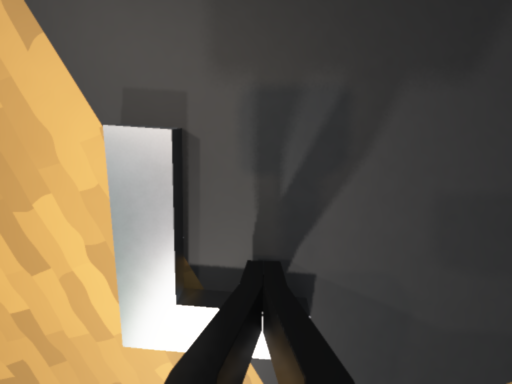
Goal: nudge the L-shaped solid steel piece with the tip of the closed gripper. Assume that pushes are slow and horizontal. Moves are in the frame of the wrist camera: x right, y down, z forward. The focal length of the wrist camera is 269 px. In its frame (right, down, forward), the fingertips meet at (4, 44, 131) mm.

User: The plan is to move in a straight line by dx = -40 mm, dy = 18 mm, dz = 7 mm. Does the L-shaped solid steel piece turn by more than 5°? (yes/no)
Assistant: yes
